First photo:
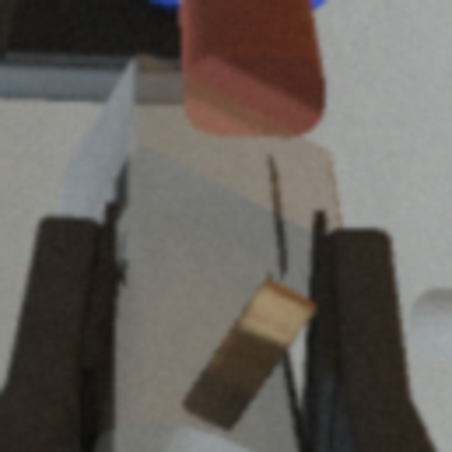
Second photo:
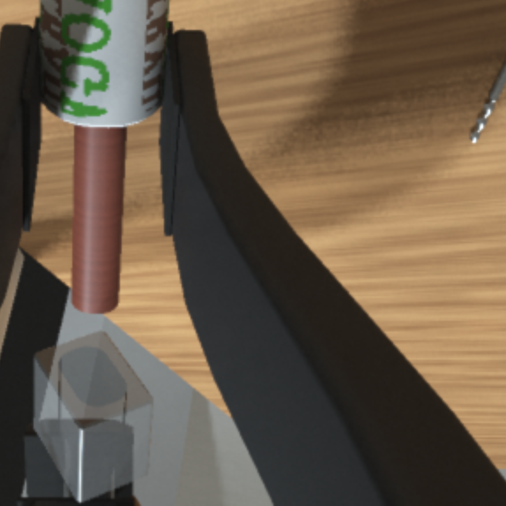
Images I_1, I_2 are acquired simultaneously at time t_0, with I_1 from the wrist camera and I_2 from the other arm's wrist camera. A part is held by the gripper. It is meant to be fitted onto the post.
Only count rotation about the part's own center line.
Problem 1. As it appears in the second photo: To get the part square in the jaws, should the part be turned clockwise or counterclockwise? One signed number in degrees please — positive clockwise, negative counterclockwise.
+28.2

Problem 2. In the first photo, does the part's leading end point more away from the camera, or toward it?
away

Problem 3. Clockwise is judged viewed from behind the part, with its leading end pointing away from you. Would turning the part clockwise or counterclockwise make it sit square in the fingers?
counterclockwise

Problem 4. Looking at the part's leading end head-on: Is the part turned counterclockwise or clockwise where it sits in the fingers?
counterclockwise

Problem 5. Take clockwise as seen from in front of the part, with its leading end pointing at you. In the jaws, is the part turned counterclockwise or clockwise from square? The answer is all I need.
counterclockwise
